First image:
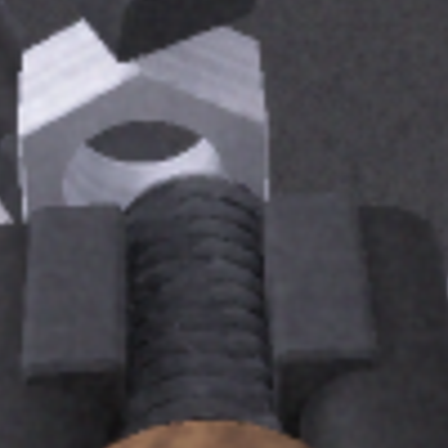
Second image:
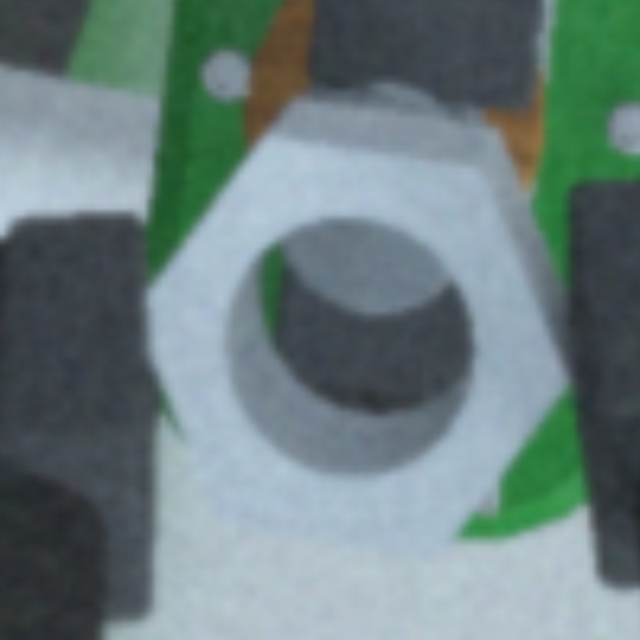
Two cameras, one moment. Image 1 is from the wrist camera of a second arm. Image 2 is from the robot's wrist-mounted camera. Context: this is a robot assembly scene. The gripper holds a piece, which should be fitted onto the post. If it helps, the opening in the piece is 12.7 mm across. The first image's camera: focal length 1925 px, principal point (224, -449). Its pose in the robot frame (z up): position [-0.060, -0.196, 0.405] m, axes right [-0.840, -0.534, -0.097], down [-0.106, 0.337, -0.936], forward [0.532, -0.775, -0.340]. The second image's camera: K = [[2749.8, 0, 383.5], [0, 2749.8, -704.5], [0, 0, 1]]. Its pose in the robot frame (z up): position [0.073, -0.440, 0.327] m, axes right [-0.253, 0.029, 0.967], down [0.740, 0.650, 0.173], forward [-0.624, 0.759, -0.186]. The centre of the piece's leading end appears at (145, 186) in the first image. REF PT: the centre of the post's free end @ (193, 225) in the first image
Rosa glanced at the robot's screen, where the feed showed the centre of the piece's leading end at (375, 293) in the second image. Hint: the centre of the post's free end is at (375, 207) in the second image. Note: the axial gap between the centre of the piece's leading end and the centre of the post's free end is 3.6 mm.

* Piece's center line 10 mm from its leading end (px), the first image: (143, 103)
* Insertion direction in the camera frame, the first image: [0.04, 0.45, -0.89]
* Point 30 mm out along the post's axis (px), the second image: (343, 362)
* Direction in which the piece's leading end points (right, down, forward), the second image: [0.12, 0.09, 0.99]
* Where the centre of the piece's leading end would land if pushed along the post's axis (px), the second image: (378, 276)
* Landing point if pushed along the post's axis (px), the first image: (145, 221)
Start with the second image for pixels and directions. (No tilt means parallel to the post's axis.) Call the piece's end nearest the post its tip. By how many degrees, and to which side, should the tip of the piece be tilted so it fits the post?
5° to the left
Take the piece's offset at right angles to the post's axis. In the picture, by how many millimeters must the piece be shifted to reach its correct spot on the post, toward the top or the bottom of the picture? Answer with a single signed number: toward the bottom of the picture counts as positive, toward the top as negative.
-3.7 mm
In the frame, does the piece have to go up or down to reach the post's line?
It has to go up in the frame.
